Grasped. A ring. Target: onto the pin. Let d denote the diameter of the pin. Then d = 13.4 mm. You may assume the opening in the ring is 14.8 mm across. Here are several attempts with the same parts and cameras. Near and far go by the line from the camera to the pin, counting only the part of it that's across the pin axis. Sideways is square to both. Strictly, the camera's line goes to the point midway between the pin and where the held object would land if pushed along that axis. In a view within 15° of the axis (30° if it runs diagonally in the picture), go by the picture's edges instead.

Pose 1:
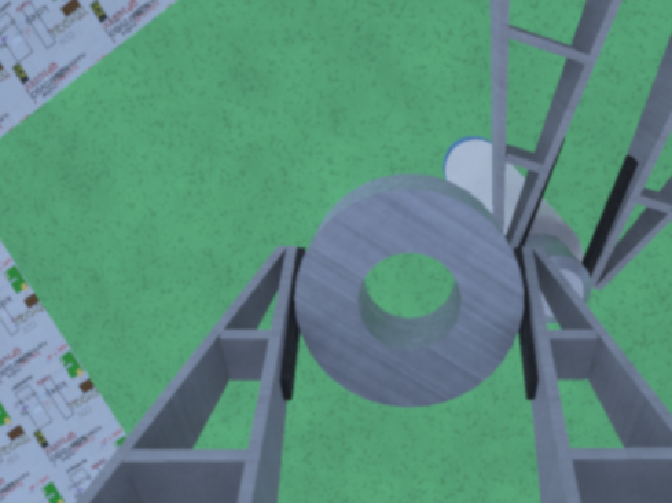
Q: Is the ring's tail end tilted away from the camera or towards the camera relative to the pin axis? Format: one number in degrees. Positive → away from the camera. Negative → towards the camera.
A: -3
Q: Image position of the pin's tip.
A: x=558, y=293
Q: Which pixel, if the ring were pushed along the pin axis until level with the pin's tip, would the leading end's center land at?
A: x=405, y=249
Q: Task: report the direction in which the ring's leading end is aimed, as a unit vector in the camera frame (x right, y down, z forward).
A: [-0.02, -0.28, 0.96]

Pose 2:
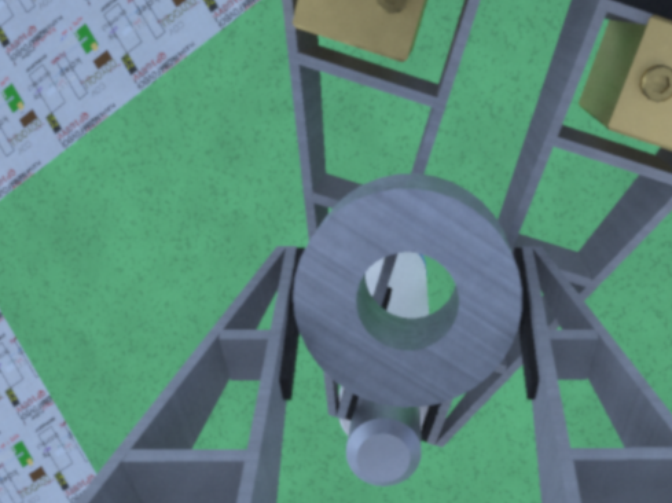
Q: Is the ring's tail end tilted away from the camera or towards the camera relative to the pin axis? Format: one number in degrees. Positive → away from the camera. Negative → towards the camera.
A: 0
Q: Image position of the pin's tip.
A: x=383, y=458
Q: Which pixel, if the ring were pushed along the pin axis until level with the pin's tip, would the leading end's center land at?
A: x=411, y=271
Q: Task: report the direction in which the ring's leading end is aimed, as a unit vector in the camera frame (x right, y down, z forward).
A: [0.01, -0.28, 0.96]

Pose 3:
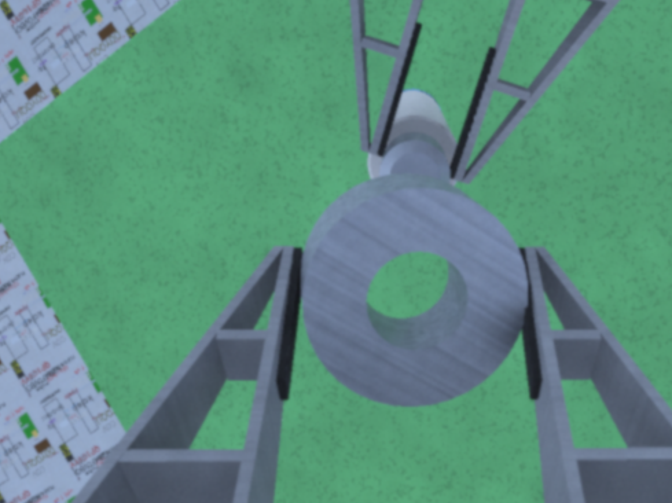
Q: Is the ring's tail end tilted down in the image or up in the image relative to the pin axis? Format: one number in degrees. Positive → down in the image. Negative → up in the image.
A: 0
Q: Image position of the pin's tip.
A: x=414, y=177
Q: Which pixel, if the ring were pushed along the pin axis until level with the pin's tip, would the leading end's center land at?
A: x=404, y=240
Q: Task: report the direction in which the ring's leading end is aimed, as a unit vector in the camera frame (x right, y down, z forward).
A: [-0.17, -0.27, 0.95]

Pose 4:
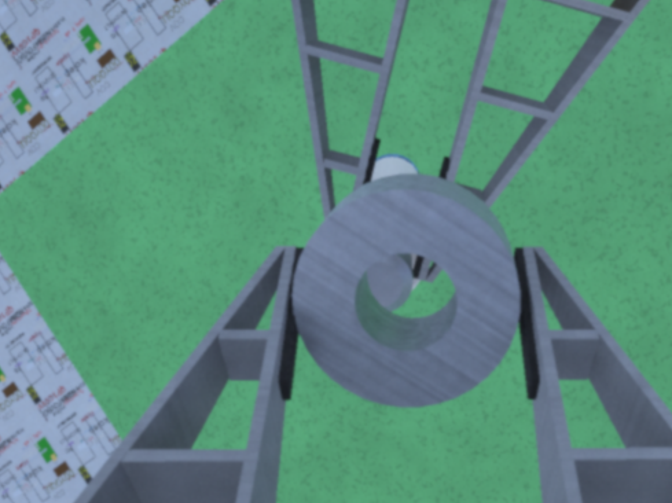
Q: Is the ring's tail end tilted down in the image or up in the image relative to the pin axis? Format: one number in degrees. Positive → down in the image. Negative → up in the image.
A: 0
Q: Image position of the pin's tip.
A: x=379, y=285
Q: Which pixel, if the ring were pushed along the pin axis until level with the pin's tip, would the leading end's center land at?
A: x=412, y=234
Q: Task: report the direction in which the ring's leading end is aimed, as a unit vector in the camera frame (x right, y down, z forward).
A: [0.05, -0.29, 0.96]

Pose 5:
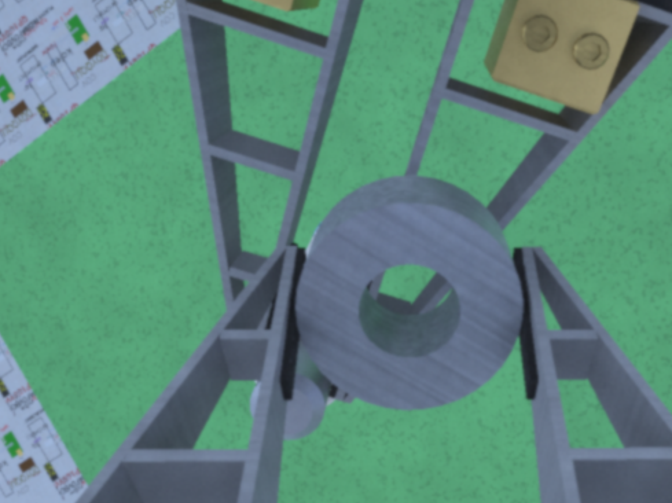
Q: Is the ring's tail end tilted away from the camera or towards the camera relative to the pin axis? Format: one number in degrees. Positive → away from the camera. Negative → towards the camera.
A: 6
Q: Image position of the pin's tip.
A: x=285, y=411
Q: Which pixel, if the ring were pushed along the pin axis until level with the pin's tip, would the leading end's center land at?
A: x=409, y=265
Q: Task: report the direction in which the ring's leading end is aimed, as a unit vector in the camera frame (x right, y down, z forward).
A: [-0.02, -0.39, 0.92]

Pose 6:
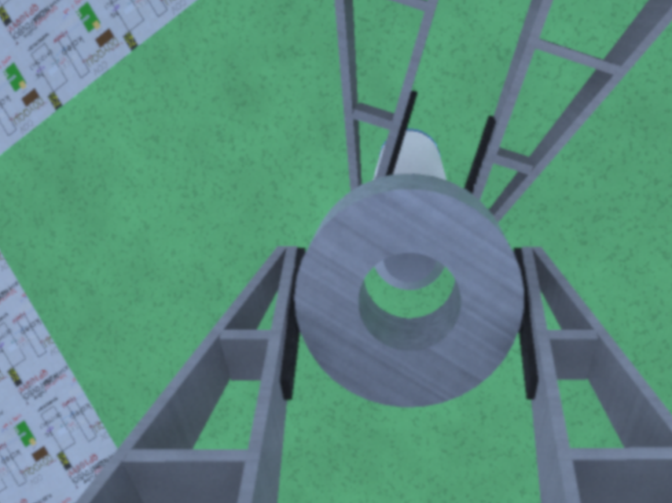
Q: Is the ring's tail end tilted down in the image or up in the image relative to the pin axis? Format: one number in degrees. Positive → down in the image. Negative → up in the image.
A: 0
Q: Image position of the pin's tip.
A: x=409, y=256
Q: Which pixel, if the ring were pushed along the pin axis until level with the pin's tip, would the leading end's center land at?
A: x=409, y=256
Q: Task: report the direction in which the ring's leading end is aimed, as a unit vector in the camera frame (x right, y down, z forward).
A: [-0.02, -0.28, 0.96]
